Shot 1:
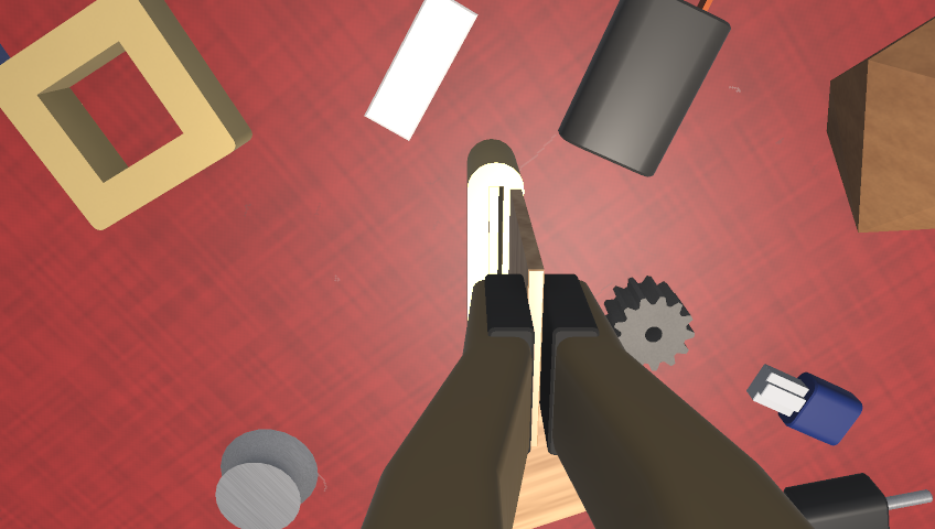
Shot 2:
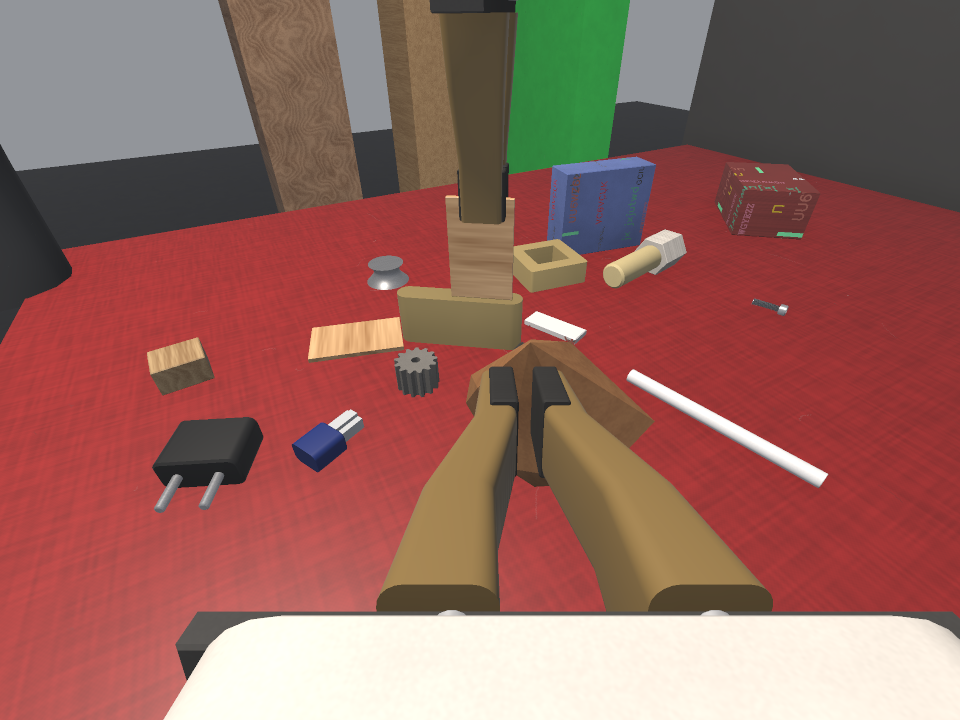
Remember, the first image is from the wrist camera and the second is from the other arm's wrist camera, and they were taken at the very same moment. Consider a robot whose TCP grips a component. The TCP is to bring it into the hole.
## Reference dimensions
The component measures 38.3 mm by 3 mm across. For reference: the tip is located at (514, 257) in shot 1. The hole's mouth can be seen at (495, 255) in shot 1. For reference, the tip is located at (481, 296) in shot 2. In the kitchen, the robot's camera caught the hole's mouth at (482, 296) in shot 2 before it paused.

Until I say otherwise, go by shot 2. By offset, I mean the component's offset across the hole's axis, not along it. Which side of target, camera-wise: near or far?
Near.
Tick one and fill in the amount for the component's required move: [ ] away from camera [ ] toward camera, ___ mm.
Away from camera, 5.0 mm
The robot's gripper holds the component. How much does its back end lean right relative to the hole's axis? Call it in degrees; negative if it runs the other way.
0.0
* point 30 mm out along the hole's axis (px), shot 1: (500, 296)
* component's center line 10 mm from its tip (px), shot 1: (516, 269)
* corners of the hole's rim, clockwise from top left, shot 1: (489, 186), (503, 186), (500, 320), (488, 320)
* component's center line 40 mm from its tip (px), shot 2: (480, 235)
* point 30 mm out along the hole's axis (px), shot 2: (481, 252)
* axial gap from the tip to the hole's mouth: 2.7 mm
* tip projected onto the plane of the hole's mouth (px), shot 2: (481, 300)
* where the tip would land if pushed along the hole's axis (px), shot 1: (513, 254)
